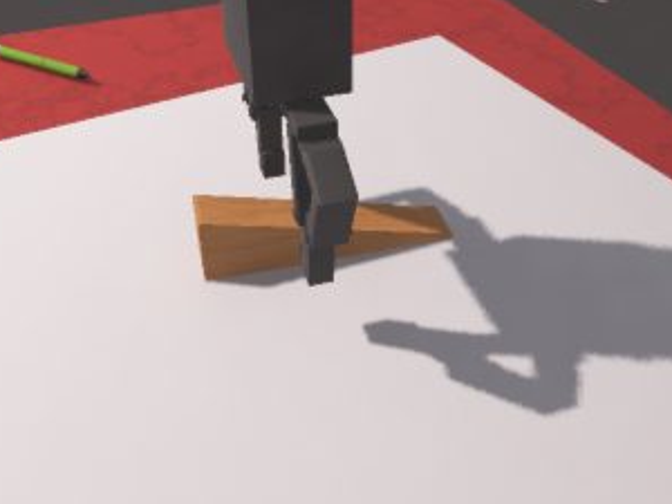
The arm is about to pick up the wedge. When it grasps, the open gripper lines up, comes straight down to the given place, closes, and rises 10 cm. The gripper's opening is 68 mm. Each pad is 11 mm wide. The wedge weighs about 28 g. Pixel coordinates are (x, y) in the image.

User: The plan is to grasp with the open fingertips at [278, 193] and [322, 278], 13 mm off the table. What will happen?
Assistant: It's held firmly, and lifts cleanly.
